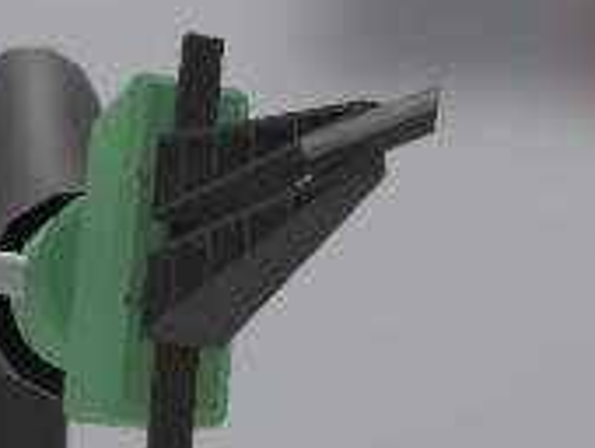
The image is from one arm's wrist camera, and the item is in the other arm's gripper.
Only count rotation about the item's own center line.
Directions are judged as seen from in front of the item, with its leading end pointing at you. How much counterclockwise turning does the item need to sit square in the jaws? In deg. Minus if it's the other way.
-25
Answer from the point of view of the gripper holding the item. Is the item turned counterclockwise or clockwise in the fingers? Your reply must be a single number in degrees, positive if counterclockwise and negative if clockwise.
-25
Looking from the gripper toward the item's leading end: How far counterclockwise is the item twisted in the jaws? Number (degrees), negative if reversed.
-25
